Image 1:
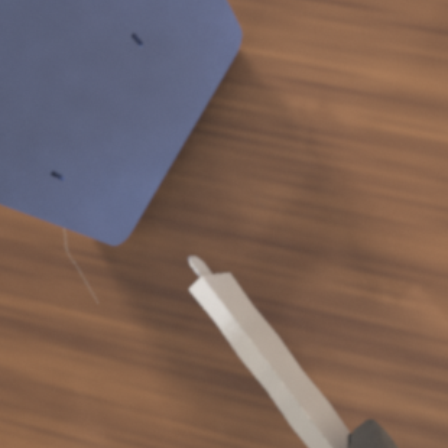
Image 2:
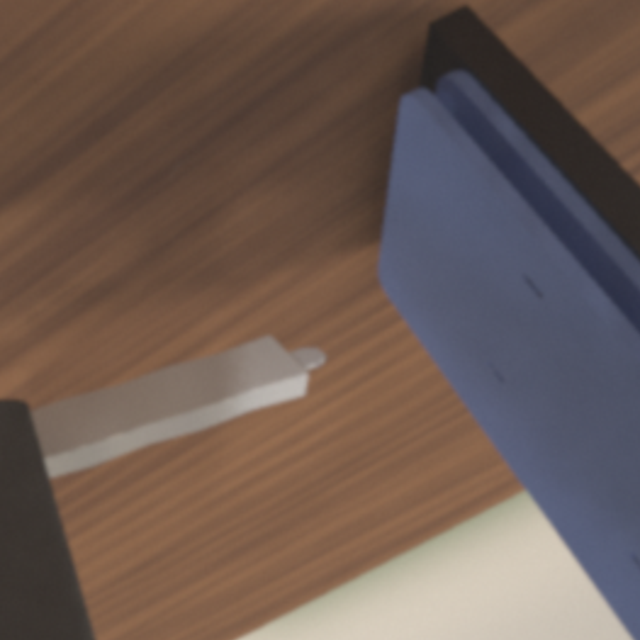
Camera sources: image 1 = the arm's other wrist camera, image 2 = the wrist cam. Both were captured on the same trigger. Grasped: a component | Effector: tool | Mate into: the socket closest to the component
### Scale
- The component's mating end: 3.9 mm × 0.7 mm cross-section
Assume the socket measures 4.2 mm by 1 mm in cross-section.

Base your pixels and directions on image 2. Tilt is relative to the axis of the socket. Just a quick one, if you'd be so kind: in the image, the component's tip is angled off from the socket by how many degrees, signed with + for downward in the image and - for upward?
+6.2°
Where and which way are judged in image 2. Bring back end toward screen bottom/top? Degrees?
Toward screen bottom, 6.2°
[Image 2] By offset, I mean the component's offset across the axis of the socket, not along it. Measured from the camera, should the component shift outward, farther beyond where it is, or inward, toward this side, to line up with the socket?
Inward
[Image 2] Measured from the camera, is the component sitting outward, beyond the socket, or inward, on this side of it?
Outward
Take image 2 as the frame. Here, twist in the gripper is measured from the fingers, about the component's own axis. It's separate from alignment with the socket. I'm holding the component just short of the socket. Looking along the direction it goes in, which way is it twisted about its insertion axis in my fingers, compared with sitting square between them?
Counterclockwise
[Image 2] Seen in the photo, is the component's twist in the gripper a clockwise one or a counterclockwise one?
It's a counterclockwise twist.
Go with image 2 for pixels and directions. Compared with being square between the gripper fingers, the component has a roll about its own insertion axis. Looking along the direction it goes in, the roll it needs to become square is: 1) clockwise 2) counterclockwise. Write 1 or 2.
1
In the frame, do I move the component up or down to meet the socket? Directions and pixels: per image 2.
down
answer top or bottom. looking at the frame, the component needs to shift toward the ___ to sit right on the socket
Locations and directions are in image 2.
bottom
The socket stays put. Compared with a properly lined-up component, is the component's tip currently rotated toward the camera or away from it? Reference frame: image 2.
The tip is rotated 19.8° away from the camera.
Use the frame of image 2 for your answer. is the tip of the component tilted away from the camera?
yes
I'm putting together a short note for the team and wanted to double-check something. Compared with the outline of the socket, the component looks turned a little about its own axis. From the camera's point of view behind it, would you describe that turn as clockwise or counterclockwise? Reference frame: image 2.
Counterclockwise
